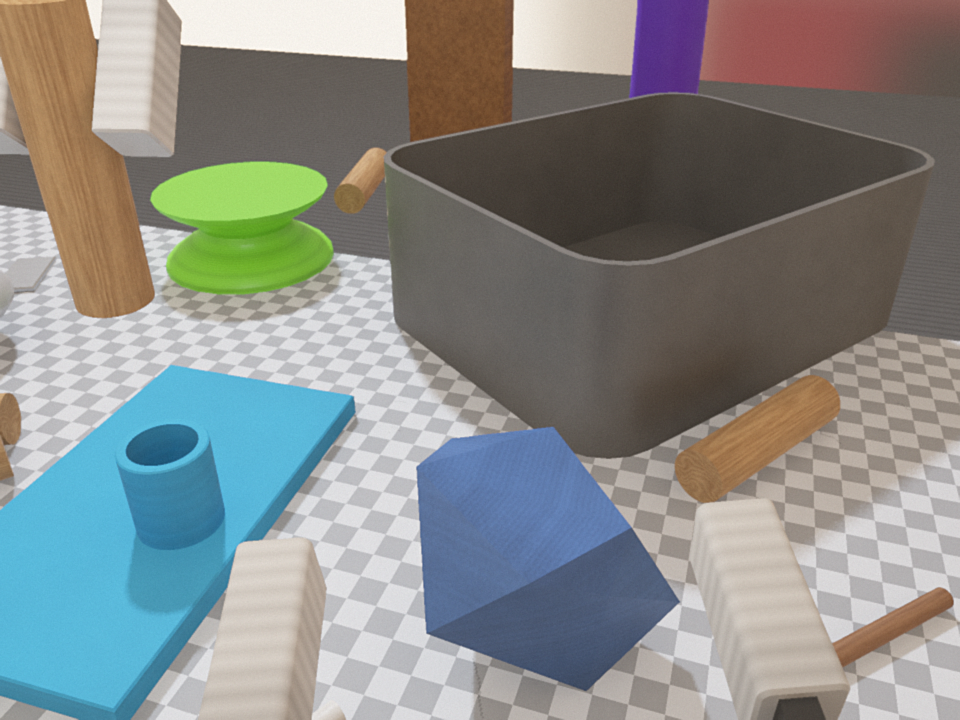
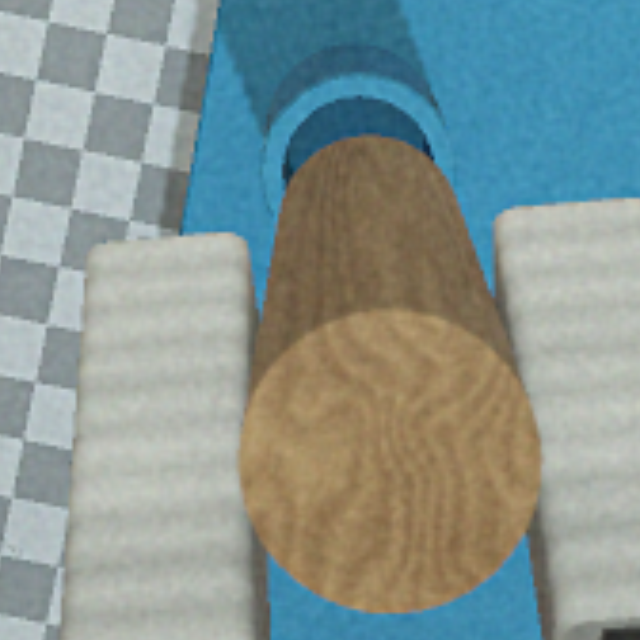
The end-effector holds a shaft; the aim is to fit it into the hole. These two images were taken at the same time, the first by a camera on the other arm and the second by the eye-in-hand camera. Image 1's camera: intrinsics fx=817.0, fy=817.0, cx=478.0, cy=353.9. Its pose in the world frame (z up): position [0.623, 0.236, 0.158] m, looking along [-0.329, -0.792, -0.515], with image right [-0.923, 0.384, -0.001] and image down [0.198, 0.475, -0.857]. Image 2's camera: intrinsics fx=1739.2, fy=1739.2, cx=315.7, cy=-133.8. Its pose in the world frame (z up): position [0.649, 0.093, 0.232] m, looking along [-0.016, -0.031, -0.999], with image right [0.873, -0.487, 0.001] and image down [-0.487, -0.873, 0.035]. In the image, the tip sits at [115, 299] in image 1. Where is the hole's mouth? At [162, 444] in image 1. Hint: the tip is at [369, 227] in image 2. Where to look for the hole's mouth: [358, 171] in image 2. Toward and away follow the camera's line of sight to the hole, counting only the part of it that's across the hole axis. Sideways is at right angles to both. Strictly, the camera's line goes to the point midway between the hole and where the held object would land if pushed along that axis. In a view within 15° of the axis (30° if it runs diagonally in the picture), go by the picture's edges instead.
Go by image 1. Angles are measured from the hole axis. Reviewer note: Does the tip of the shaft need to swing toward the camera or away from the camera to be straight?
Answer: The tip needs to swing 2° toward the camera.
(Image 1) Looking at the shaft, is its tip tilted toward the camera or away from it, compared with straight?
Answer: away
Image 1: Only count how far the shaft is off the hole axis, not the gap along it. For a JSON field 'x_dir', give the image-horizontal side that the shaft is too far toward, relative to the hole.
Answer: left
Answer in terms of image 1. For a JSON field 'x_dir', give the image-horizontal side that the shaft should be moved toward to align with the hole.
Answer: right
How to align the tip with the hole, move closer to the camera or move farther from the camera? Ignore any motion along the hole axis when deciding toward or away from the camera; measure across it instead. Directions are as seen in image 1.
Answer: Farther
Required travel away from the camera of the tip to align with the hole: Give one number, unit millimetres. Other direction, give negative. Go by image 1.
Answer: 3.5
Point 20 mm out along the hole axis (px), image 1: [145, 377]
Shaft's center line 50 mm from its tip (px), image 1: [53, 65]
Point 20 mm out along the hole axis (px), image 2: [363, 212]
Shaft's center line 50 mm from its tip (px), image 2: [384, 394]
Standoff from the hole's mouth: 43.0 mm
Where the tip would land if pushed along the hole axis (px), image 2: [357, 136]
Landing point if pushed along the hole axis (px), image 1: [155, 454]
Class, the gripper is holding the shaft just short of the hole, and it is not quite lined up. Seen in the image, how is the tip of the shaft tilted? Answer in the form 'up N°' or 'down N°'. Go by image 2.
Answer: down 2°
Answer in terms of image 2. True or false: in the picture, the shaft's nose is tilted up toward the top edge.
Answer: False
